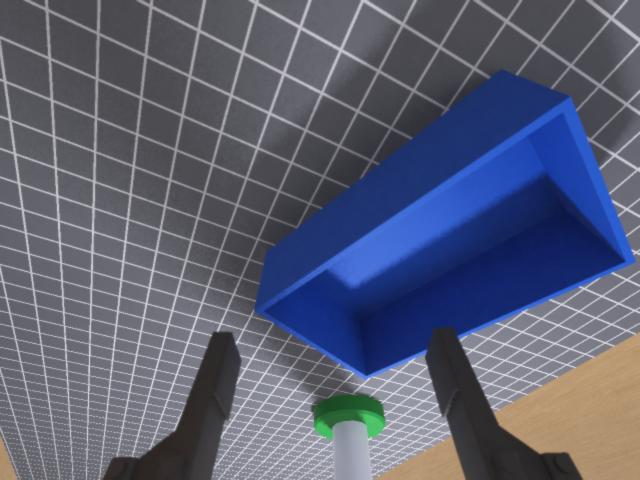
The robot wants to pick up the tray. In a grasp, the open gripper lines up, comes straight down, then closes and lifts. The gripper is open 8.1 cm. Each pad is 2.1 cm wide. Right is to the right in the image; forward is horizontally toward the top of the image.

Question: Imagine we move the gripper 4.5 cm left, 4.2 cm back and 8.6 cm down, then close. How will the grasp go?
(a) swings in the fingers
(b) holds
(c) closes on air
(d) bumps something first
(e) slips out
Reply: b

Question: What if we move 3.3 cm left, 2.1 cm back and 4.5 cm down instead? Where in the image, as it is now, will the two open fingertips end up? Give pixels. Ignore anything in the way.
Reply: (202, 298) and (342, 295)

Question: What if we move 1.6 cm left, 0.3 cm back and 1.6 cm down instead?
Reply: (211, 320) and (383, 316)
